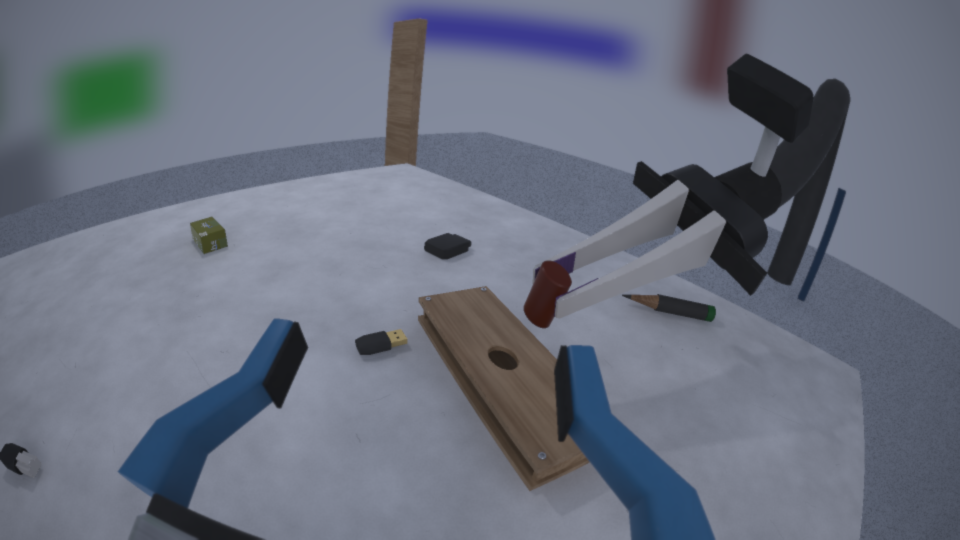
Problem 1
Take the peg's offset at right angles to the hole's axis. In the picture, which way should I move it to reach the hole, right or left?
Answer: left

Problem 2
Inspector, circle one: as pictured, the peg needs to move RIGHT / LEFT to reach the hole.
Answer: Left

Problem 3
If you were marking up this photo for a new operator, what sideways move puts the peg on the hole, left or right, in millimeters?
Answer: Left, 14.3 mm

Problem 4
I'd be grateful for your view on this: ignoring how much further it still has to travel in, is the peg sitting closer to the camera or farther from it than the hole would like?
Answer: farther

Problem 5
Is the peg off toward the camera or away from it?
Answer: away

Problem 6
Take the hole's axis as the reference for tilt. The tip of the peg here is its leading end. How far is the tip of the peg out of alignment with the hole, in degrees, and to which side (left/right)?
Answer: 10 degrees, left

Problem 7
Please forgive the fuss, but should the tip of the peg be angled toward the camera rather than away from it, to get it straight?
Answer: Yes
